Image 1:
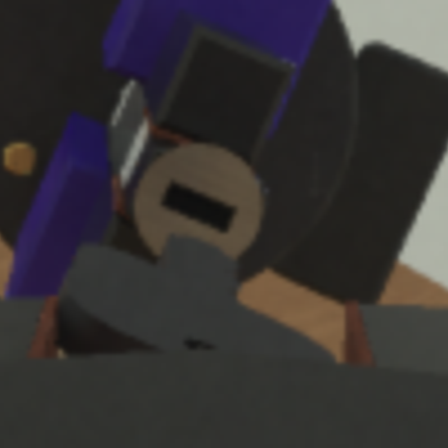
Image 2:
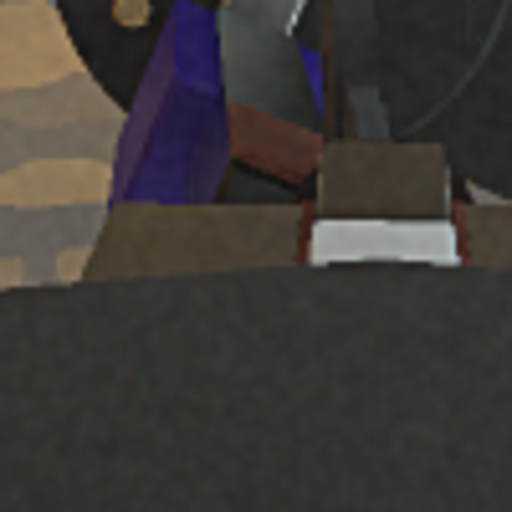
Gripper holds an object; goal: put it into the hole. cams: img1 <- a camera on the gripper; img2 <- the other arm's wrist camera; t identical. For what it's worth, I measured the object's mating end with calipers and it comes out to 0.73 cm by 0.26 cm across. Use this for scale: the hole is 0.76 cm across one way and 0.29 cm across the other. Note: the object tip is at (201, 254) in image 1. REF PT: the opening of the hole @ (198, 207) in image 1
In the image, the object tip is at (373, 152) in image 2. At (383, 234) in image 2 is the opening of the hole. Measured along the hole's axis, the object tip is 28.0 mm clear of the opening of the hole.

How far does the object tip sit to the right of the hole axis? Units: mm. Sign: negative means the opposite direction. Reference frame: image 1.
-1
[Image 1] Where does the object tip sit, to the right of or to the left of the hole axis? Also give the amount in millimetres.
1 mm left
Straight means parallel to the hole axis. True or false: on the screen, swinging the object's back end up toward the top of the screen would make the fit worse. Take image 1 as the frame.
False
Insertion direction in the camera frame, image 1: [-0.04, -0.08, 1.00]
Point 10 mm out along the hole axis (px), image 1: (203, 221)
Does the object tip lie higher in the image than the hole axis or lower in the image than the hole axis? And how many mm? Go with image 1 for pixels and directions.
0 mm
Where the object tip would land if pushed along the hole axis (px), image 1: (186, 210)
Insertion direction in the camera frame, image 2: [-0.01, 0.17, -0.99]
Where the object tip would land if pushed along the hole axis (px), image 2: (371, 247)
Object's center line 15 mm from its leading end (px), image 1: (200, 297)
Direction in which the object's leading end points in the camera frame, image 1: [0.02, -0.15, 0.99]
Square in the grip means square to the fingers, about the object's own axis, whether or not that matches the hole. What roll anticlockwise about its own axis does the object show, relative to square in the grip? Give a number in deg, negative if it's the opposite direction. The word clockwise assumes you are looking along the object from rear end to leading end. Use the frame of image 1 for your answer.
-23
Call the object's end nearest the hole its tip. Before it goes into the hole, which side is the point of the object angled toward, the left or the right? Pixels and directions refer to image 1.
It's angled toward the right.
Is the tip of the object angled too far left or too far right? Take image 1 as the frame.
Too far right
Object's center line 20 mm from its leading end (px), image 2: (355, 105)
